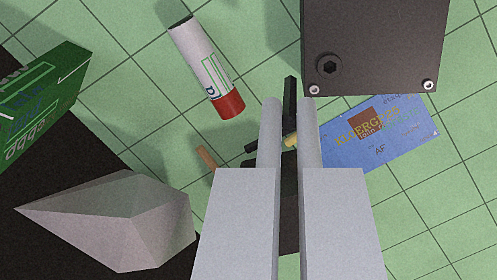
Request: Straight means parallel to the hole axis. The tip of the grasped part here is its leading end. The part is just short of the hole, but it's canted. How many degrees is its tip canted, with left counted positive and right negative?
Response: -3°
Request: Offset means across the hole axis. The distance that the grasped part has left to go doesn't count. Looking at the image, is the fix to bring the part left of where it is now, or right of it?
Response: The fix is to bring it right.
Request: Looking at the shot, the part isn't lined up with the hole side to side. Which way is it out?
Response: Left
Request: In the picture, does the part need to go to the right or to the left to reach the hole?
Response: It needs to go to the right.
